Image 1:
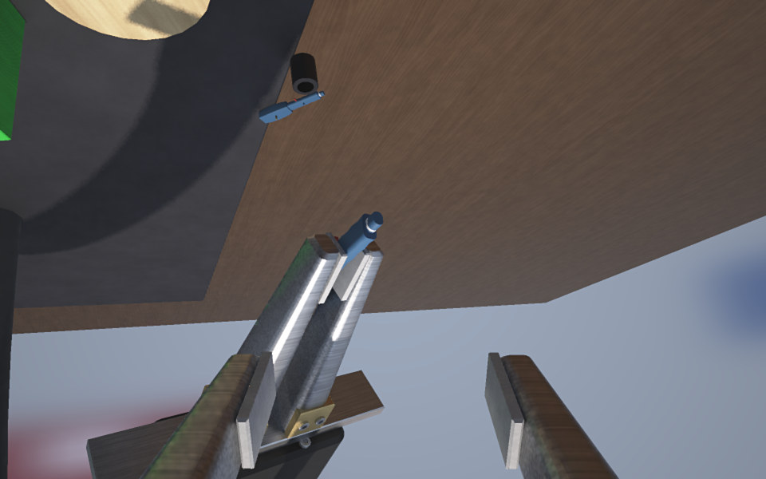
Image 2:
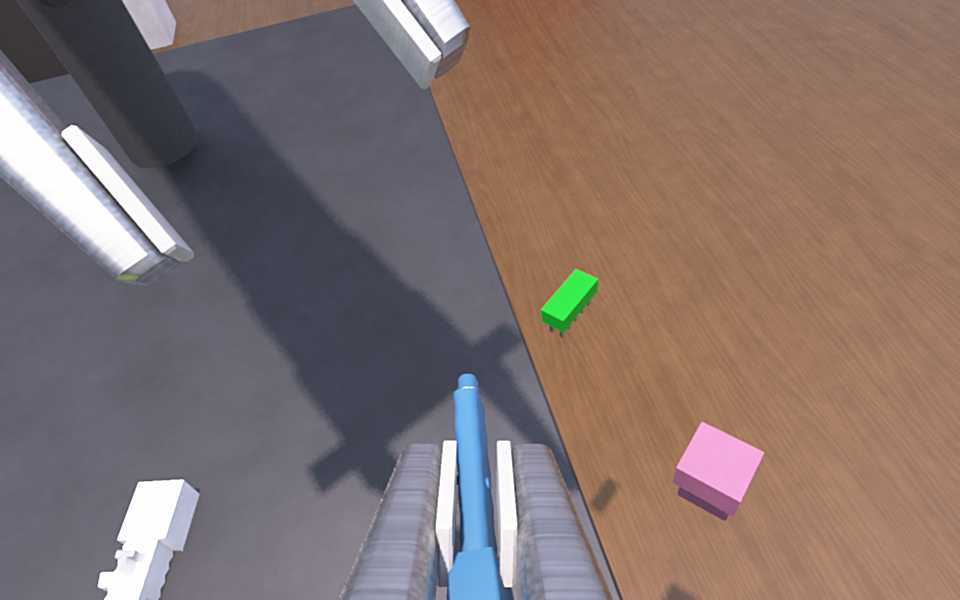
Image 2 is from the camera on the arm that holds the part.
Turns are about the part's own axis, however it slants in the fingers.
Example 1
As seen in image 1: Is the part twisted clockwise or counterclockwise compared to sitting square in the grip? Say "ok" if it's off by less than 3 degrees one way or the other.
Clockwise
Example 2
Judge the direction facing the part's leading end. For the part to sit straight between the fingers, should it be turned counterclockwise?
Yes
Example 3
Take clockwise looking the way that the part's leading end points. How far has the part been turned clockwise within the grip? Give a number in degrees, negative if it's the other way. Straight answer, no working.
-16
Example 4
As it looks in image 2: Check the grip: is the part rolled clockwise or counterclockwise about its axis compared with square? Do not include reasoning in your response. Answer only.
Counterclockwise
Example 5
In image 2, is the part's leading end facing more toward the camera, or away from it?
Away
